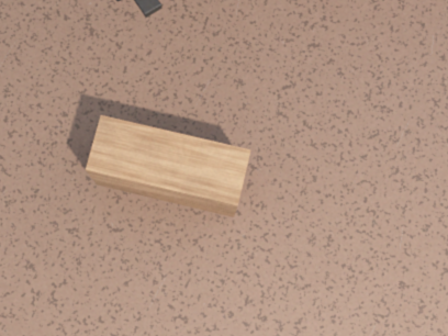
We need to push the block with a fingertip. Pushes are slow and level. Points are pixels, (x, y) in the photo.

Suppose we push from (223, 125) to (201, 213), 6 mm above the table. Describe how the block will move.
It slides, and turns clockwise by about 50° (seen from above).
